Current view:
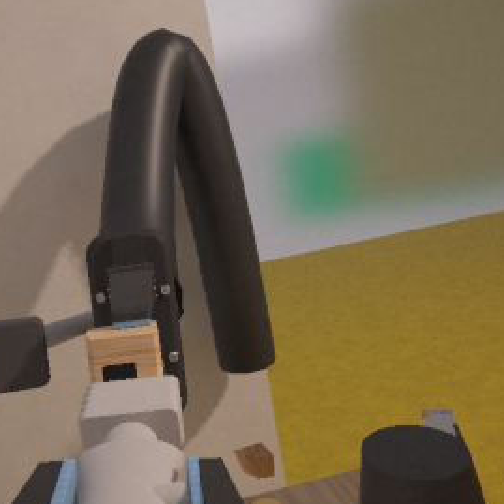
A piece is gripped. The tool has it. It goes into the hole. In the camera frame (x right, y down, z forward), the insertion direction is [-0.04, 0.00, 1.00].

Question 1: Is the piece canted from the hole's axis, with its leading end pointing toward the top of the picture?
yes
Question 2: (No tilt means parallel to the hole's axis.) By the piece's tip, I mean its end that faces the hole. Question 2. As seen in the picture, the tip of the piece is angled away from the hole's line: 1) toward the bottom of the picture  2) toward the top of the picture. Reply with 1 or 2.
2
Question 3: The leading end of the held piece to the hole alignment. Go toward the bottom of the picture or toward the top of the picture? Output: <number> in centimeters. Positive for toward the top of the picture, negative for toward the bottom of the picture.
-0.1
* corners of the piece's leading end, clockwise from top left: (116, 380), (150, 377), (153, 398), (119, 401)
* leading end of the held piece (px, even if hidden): (134, 389)
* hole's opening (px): (119, 376)
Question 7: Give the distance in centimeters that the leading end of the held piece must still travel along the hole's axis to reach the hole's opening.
Unclear when looking along the axis: about 1.1 to 2.7 cm. A side view would help.
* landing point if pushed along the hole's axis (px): (135, 374)
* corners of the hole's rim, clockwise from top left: (101, 366), (135, 362), (138, 385), (104, 390)
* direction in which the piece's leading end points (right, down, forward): [0.00, -0.20, 0.98]
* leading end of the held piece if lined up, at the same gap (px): (117, 391)
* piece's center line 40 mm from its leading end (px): (126, 485)
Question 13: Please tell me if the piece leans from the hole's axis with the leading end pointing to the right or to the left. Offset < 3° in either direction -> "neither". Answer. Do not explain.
neither
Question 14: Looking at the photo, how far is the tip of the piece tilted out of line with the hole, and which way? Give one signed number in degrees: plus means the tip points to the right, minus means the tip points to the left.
2°
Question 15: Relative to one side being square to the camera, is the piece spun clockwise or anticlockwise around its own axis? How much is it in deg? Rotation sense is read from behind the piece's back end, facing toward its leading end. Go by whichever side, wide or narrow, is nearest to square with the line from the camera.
anticlockwise, 12°
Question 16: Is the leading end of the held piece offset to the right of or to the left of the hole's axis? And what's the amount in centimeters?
right, 0.5 cm
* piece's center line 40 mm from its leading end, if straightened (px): (133, 444)
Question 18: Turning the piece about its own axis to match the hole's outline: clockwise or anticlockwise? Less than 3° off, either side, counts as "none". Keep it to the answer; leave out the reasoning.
none
